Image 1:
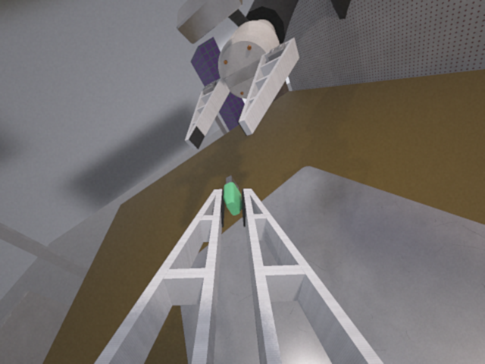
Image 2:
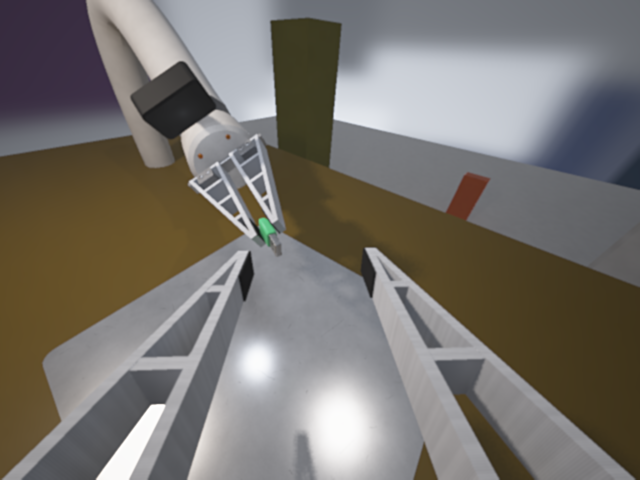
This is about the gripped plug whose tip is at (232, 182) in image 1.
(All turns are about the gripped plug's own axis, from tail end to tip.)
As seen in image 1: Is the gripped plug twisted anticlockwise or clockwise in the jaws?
Anticlockwise

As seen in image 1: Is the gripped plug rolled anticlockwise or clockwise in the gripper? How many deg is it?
Anticlockwise, 28°

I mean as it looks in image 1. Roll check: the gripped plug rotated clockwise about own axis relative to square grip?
No
